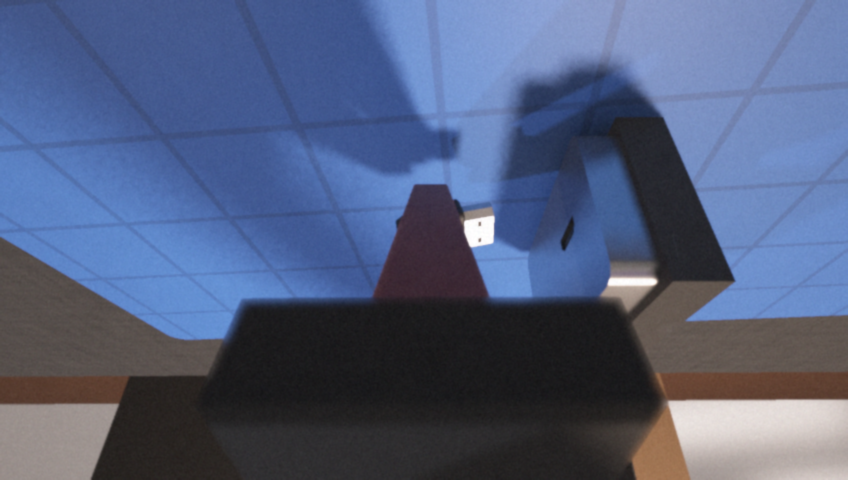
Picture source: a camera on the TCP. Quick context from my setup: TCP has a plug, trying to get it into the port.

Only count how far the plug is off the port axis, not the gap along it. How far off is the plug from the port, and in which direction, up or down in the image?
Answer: 3.3 mm up

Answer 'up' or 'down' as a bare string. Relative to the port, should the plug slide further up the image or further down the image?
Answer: down

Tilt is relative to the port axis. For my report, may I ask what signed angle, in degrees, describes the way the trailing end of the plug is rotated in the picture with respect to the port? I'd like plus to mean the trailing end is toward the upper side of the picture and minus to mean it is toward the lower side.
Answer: -9.9°

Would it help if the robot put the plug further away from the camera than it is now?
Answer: Yes

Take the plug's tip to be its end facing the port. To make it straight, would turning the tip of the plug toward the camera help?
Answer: Yes
